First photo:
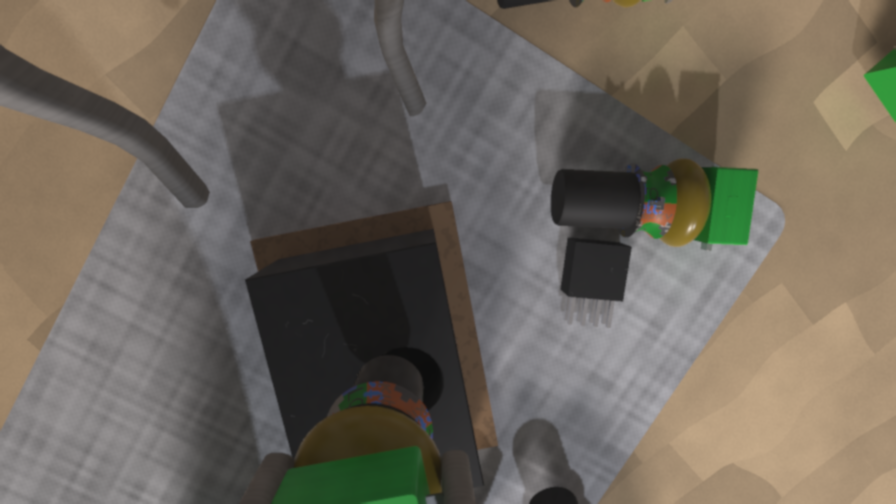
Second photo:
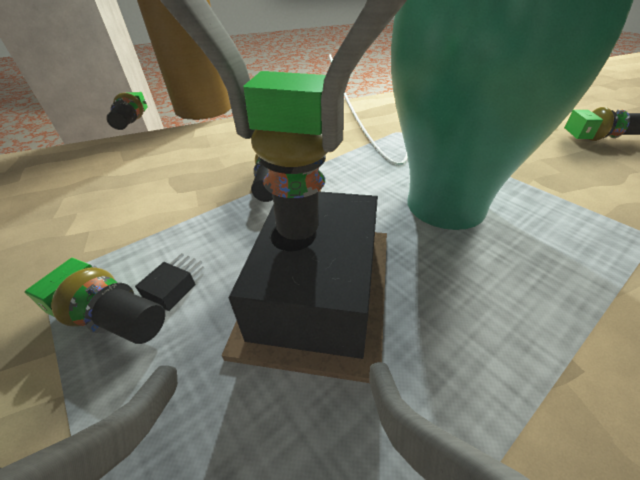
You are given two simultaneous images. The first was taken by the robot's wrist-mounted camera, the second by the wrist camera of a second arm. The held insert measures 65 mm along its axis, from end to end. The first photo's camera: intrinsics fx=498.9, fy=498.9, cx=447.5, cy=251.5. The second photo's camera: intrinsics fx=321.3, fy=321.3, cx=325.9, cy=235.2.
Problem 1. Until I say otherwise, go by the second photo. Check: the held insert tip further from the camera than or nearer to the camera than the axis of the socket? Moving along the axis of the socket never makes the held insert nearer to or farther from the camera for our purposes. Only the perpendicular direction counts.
Nearer
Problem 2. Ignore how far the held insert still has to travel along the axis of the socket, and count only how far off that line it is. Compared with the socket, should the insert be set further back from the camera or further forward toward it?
Further back
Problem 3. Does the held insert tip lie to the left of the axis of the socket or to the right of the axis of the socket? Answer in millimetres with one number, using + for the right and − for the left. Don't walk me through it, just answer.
2.6
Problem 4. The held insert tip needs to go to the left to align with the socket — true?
Yes
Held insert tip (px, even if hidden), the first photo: (389, 386)
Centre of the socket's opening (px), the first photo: (406, 382)
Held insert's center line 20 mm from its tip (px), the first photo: (381, 420)
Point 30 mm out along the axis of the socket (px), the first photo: (402, 431)
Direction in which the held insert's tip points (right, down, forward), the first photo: [-0.01, -0.17, 0.98]
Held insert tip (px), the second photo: (297, 226)
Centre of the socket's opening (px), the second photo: (293, 234)
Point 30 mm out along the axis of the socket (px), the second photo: (286, 184)
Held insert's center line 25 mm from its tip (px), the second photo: (294, 181)
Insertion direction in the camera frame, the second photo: [0.02, 0.75, 0.67]
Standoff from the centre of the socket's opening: 9.4 mm
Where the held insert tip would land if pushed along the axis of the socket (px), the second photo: (299, 240)
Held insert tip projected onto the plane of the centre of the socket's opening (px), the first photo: (391, 373)
